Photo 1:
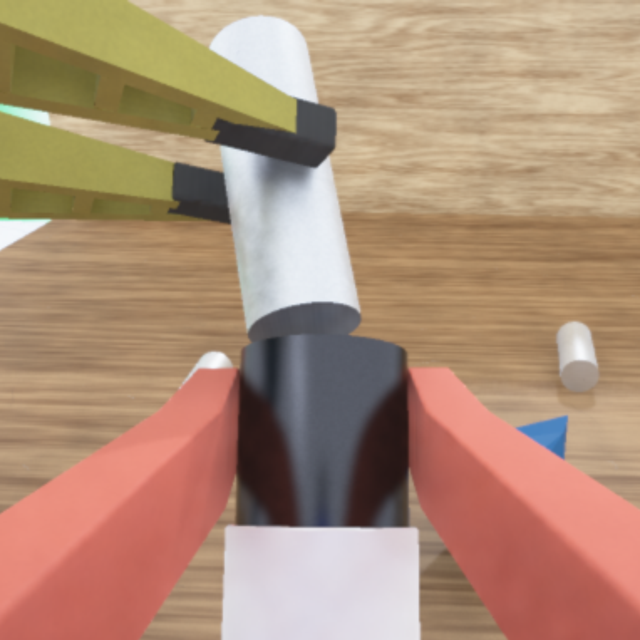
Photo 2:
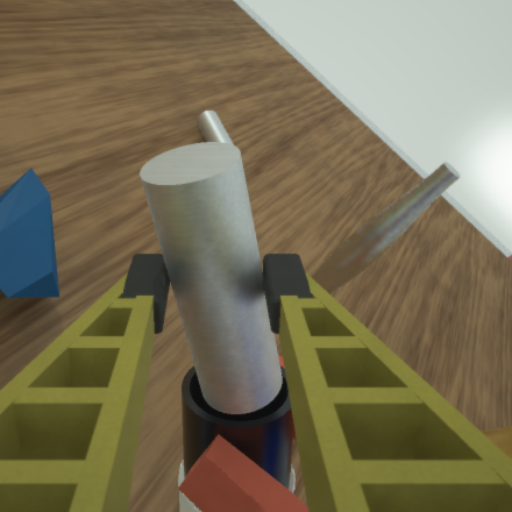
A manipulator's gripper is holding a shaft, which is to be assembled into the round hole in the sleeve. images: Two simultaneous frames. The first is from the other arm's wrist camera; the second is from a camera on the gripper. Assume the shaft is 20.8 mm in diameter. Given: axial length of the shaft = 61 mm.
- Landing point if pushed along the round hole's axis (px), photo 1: [304, 352]
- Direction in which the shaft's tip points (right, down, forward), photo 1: [0.17, 0.94, -0.29]
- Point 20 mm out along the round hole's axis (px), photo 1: [325, 252]
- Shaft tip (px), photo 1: [304, 328]
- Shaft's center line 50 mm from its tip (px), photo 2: [201, 211]
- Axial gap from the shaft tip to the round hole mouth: 5 mm

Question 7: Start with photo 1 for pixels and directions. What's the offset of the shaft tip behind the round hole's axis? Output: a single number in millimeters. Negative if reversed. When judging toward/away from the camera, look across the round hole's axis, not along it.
-2

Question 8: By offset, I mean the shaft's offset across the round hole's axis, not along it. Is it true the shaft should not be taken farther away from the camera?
No
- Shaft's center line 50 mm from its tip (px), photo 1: [265, 103]

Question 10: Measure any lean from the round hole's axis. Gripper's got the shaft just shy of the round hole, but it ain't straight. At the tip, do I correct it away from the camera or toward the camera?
Away

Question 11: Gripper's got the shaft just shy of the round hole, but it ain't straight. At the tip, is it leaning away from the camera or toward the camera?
Toward
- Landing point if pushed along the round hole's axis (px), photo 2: [241, 396]
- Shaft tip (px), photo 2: [241, 382]
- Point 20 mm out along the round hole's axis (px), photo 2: [240, 321]
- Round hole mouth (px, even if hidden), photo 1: [324, 355]

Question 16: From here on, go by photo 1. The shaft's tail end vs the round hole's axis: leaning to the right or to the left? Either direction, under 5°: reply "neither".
Left

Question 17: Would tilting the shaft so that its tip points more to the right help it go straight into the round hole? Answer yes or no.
no
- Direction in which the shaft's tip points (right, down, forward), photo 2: [0.20, 0.86, 0.48]
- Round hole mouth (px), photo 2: [238, 386]

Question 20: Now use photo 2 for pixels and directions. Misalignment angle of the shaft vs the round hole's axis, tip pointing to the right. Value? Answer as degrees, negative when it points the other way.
+10.9

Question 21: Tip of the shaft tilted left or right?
Right
